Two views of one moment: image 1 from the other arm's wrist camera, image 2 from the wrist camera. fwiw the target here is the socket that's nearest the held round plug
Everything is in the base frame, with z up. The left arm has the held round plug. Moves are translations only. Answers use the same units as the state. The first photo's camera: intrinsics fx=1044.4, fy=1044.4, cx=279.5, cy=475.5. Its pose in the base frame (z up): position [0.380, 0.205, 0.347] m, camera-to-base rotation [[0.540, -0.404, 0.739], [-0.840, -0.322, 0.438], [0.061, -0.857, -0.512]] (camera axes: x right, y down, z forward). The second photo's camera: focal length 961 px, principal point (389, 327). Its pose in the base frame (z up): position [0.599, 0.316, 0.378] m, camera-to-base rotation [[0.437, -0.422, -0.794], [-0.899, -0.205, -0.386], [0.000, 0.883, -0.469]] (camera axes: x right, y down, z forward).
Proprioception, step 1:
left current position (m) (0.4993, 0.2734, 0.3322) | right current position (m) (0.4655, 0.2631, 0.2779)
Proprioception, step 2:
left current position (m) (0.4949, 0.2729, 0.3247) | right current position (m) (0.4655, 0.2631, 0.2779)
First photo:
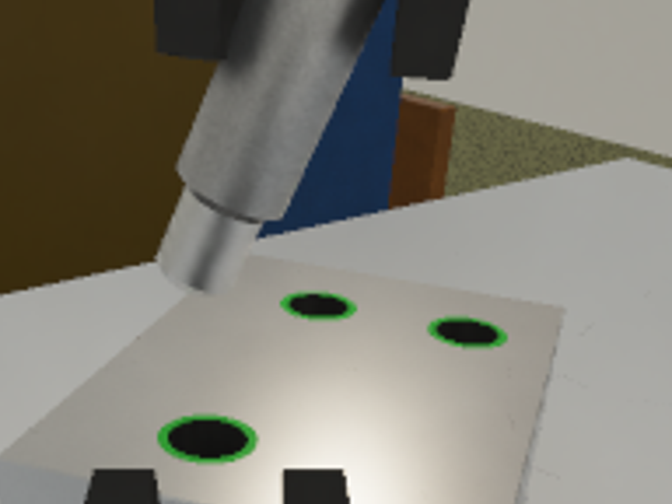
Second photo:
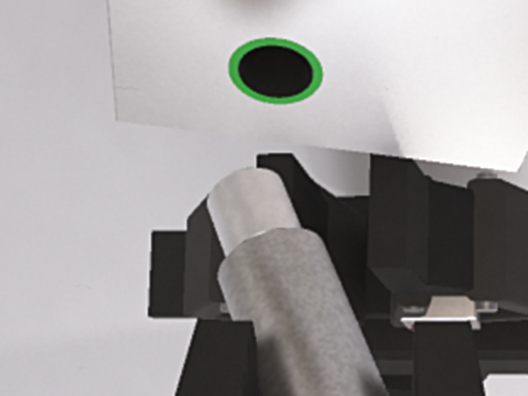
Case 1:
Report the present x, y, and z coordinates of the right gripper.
(0.4655, 0.2631, 0.2779)
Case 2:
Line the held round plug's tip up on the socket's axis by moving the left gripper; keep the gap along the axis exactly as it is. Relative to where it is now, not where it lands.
(-0.0001, -0.0038, 0.0000)
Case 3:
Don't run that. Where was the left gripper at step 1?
(0.4993, 0.2734, 0.3322)
